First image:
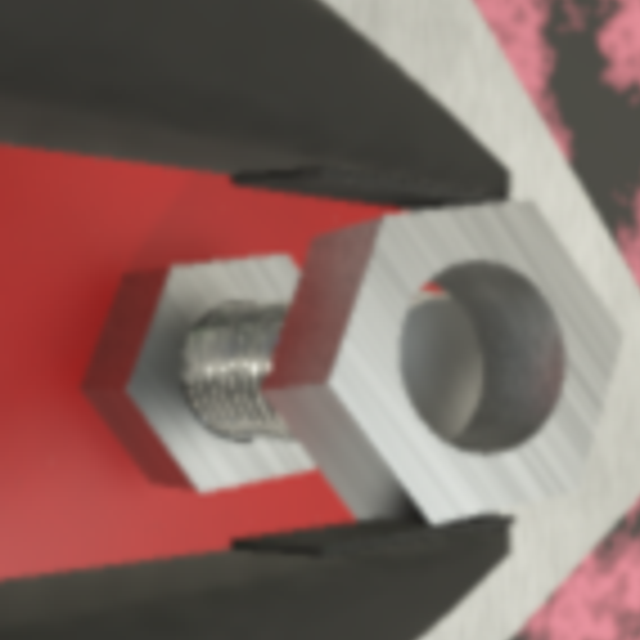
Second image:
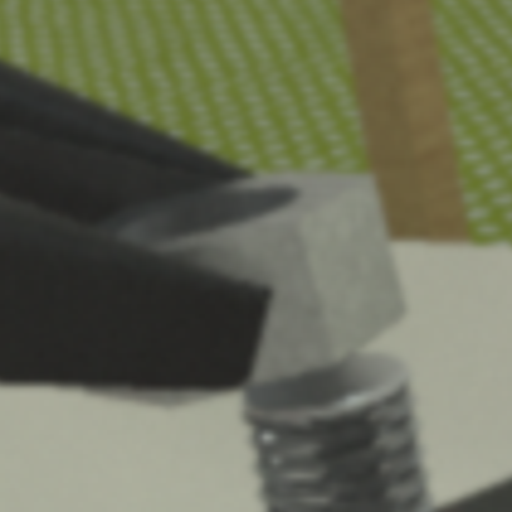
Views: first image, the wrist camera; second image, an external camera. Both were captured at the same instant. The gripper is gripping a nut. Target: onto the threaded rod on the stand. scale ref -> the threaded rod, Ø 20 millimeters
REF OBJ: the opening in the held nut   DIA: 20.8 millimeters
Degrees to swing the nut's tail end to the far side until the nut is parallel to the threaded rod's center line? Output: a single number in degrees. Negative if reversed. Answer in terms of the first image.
4
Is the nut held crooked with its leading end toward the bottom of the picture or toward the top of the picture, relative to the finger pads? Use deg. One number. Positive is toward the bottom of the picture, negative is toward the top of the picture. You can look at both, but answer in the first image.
4
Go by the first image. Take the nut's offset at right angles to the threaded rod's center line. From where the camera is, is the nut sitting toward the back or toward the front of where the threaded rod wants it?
front
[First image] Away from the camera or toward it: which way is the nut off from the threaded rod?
toward
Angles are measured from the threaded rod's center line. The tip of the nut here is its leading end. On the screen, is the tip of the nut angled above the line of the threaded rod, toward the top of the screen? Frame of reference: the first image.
No
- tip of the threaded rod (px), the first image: (443, 372)
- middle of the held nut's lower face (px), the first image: (405, 367)
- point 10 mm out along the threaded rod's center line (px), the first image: (494, 373)
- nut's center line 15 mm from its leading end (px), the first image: (474, 358)
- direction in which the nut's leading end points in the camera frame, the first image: [-0.50, 0.06, 0.86]
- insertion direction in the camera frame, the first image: [-0.57, 0.00, 0.82]
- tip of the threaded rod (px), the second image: (324, 378)
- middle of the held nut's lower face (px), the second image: (247, 354)
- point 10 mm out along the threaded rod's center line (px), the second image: (309, 296)
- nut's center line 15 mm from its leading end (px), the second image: (214, 230)
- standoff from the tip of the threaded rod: 0.39 cm
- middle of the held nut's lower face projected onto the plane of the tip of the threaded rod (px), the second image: (254, 386)
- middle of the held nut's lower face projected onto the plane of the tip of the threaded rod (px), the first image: (386, 366)
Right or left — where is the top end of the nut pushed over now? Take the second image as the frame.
It is pushed over to the left.
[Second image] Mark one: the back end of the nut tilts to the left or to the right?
left
